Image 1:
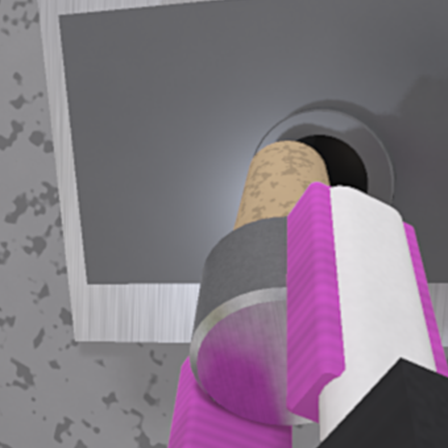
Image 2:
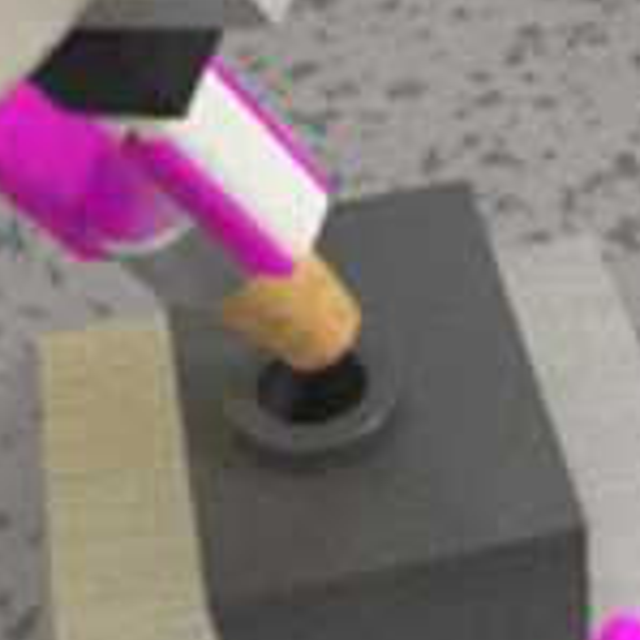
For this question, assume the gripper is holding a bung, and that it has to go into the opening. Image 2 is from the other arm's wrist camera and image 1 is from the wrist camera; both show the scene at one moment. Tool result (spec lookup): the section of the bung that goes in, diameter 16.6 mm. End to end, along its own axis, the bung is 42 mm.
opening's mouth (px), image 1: (319, 182)
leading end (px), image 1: (287, 174)
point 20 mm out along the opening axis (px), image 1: (297, 205)
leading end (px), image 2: (319, 330)
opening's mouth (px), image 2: (311, 384)
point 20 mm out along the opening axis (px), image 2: (291, 282)
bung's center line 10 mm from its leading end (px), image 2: (283, 296)
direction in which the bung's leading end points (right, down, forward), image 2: [0.39, 0.39, 0.84]
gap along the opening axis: 7 mm
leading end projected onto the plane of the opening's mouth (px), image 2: (325, 362)
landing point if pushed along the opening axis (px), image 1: (295, 168)

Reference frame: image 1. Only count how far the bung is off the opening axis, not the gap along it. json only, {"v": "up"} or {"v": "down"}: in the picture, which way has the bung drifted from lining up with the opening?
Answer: {"v": "up"}

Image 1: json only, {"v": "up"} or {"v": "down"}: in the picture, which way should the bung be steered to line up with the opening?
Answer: {"v": "down"}

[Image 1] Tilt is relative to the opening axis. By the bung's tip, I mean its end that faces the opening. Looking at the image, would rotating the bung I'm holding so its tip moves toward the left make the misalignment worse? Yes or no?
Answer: Yes

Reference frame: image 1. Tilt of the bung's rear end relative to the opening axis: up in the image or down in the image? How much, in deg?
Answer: down, 23.7°

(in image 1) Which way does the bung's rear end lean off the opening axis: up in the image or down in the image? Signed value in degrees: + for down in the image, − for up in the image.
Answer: 23.7

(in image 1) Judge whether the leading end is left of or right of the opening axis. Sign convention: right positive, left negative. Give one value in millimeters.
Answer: -5
